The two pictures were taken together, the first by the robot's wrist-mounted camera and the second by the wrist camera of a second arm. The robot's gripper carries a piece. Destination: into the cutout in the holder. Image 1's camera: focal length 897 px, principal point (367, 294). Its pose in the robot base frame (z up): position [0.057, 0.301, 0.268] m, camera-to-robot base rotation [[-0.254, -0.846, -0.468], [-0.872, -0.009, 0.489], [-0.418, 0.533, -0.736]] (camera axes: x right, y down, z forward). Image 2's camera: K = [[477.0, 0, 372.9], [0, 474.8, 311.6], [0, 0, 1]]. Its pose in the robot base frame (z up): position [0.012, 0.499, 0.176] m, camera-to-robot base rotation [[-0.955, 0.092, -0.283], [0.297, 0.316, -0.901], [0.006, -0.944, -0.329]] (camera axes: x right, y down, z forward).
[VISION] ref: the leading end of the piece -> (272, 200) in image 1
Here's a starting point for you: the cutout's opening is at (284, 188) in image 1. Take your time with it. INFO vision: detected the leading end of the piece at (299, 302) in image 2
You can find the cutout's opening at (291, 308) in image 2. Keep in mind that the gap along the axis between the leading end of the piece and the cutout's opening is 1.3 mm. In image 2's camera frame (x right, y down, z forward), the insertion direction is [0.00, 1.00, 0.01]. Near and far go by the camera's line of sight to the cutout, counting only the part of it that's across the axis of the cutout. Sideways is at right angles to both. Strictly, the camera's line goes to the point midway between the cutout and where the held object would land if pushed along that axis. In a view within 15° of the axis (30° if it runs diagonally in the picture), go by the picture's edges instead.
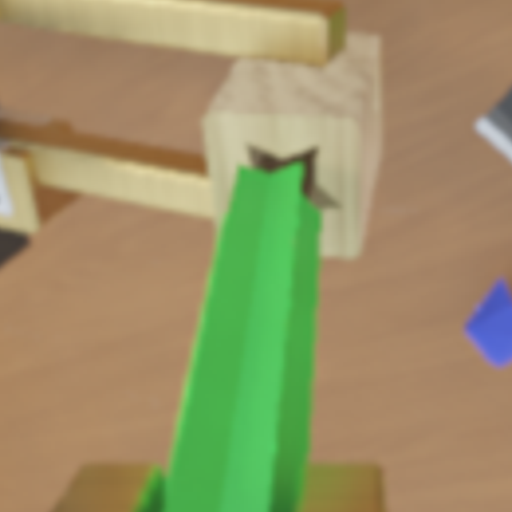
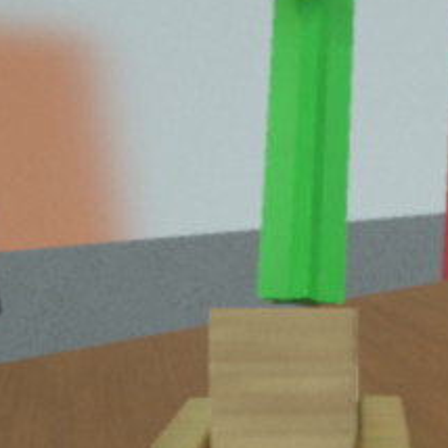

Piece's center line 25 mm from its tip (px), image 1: (261, 280)
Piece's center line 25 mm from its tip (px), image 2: (304, 193)
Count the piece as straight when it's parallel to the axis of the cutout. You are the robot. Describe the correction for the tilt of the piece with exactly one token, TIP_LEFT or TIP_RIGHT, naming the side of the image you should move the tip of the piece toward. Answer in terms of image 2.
TIP_RIGHT
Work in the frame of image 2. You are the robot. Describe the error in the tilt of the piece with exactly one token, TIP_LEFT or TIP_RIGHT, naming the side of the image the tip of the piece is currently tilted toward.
TIP_LEFT
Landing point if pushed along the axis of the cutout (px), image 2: (299, 308)
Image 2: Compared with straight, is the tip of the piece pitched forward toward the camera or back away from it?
The tip is pitched forward toward the camera.
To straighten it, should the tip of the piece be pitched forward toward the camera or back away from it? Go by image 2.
The tip should be pitched back away from the camera.
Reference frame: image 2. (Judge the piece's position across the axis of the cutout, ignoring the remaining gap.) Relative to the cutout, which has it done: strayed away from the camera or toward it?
toward
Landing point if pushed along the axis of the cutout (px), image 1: (273, 196)
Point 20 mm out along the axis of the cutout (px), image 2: (291, 220)
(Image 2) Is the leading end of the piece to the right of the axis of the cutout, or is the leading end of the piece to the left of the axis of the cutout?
Right
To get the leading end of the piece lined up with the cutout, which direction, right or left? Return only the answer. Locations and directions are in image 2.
Left
